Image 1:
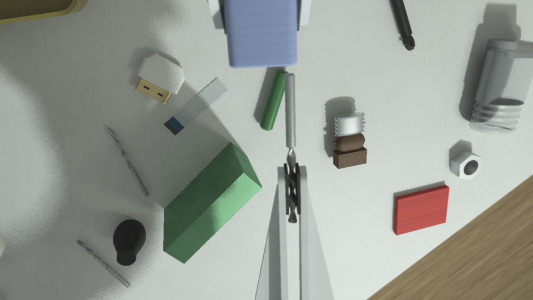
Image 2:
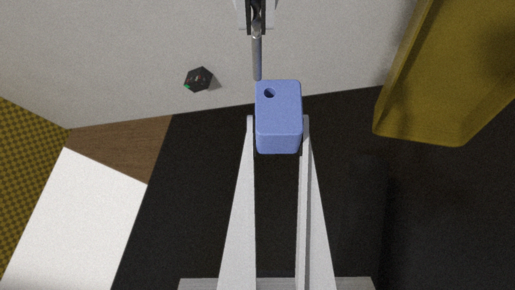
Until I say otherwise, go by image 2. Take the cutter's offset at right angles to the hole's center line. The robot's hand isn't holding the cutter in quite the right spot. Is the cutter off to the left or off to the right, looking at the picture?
It's off to the left.
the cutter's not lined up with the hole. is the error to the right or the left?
to the left
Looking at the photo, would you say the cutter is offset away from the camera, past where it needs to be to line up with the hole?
Yes
